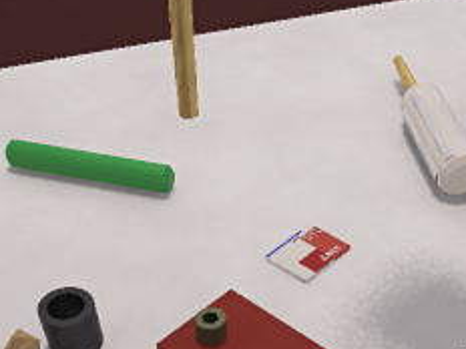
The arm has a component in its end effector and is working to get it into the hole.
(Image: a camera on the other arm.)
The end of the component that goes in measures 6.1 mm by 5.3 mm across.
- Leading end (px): [188, 116]
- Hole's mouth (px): [210, 317]
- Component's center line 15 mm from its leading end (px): [184, 63]
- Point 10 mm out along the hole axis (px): [208, 298]
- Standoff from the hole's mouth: 82.1 mm

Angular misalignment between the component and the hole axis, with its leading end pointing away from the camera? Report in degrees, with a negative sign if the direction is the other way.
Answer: -8.4

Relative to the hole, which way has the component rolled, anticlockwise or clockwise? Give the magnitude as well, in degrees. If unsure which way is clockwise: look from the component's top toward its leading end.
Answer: Can't tell exactly from this view: probably between 16.0° clockwise and 26.0° anticlockwise. A closer look or another angle would help.
